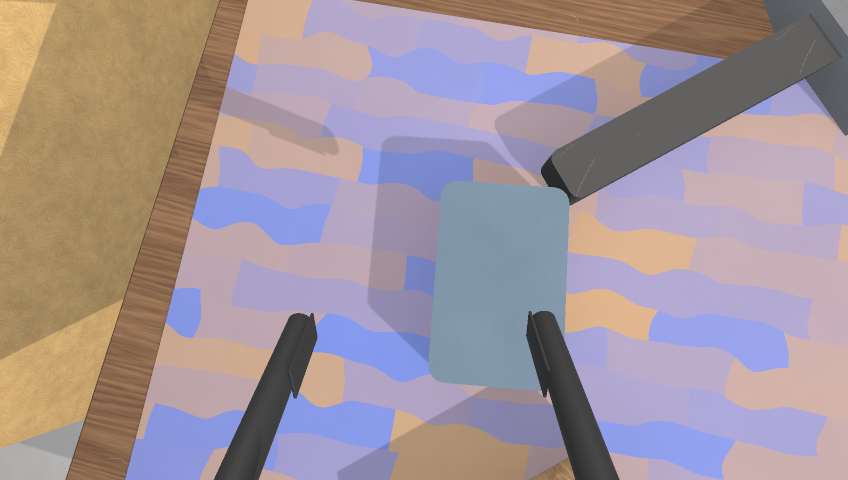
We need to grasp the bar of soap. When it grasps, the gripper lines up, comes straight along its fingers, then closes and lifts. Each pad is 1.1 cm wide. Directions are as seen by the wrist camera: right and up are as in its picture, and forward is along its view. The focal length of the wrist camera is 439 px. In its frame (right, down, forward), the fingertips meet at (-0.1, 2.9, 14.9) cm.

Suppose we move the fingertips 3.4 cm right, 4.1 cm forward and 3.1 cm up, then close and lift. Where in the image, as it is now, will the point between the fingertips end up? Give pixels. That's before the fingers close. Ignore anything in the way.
(498, 235)

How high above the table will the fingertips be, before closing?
4.0 cm

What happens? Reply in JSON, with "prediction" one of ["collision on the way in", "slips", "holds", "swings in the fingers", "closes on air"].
{"prediction": "closes on air"}
